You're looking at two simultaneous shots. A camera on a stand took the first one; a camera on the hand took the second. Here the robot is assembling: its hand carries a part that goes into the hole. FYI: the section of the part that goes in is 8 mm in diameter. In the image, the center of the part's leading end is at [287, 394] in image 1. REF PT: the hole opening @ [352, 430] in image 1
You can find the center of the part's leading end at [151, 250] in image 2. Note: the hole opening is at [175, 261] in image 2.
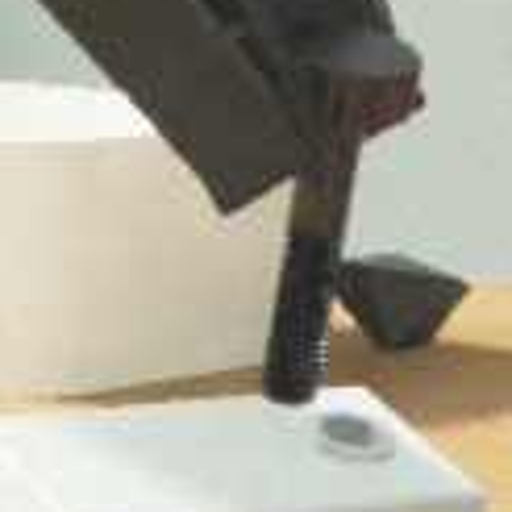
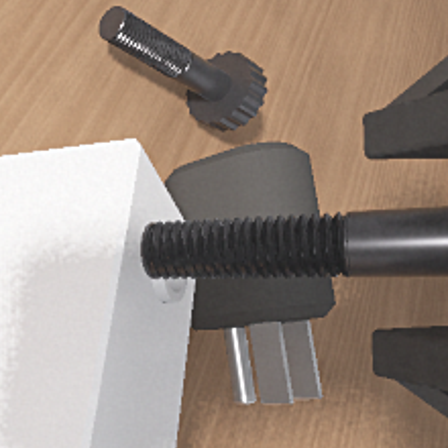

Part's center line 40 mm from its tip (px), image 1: [337, 109]
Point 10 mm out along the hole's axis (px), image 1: [367, 361]
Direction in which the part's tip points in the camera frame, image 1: [-0.14, 0.86, 0.49]
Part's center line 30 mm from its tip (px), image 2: [408, 242]
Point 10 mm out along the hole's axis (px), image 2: [245, 259]
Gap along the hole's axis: 0.0003 m
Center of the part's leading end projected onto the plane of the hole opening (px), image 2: [149, 250]
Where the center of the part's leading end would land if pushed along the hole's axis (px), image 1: [286, 396]
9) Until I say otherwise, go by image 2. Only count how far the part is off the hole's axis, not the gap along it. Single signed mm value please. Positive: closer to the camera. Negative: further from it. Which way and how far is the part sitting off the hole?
11.0
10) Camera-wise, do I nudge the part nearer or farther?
farther
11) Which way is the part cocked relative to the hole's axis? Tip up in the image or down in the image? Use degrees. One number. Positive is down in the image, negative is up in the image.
-1
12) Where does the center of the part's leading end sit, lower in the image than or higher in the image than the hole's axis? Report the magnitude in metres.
Higher, 0.0017 m
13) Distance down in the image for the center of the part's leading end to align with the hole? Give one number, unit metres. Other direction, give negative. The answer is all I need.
+0.0017
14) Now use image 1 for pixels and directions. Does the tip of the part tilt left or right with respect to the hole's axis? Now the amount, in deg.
Right, 2°
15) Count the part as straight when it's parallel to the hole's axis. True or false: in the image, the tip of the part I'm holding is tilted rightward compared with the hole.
True
